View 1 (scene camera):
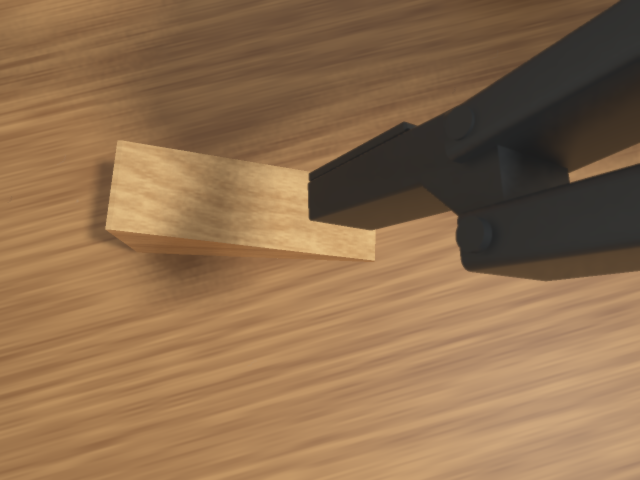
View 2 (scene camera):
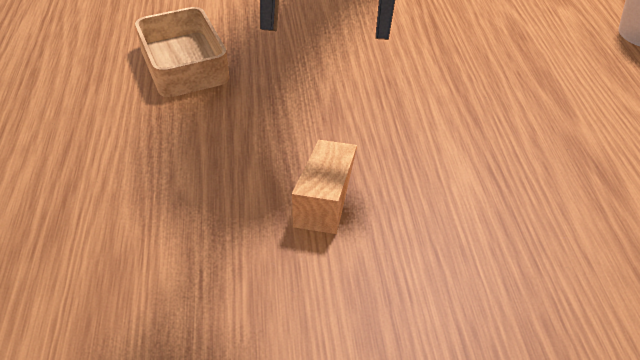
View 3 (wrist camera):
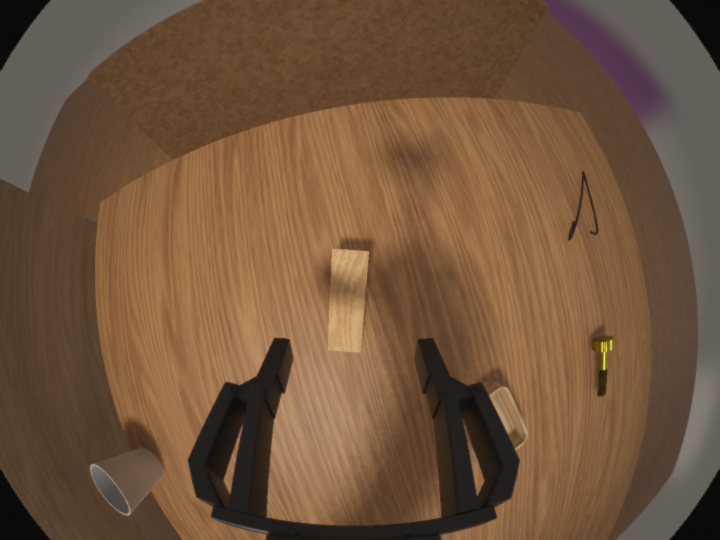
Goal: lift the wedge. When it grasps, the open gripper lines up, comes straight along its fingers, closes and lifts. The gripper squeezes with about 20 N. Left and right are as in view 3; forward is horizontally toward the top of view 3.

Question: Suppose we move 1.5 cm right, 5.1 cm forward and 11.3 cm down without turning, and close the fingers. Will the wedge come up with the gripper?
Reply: No.

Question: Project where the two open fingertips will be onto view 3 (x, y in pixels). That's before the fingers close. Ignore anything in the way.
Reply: (333, 281) and (403, 281)

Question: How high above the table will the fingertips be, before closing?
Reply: 1.0 cm

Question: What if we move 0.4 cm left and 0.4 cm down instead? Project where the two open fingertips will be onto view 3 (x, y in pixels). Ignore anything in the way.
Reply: (286, 347) and (407, 348)

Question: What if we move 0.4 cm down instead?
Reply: (293, 347) and (413, 347)

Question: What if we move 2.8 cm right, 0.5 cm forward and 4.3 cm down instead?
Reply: (344, 333) and (438, 331)

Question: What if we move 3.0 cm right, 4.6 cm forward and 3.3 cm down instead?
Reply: (346, 277) and (444, 277)
